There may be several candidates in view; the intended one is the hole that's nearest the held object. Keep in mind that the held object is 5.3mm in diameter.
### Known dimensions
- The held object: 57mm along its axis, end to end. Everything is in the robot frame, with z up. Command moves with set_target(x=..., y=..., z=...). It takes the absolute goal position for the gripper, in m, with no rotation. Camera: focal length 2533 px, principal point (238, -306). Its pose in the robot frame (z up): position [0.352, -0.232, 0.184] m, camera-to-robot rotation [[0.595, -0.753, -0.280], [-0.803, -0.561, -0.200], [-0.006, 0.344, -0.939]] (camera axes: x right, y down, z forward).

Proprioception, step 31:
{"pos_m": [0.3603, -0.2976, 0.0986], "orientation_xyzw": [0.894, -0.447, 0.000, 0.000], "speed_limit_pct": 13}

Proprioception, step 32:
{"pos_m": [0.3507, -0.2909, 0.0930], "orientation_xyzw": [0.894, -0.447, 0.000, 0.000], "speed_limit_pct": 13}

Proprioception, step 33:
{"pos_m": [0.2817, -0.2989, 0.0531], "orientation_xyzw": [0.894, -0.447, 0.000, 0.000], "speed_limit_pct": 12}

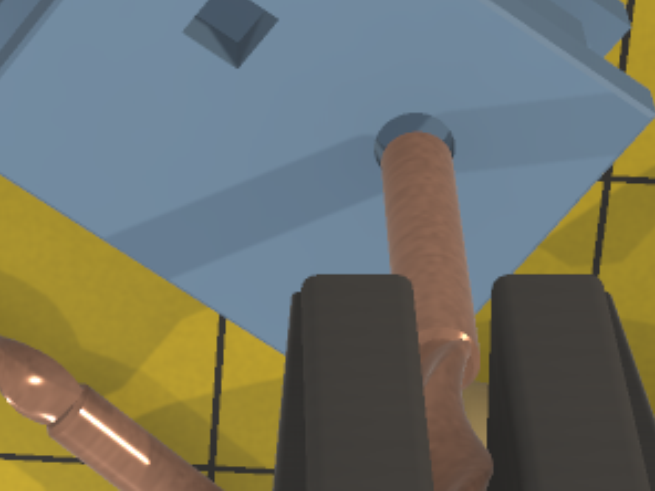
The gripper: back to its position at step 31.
set_target(x=0.3603, y=-0.2976, z=0.0986)
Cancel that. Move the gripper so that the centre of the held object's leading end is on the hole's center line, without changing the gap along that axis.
set_target(x=0.2816, y=-0.2990, z=0.0531)
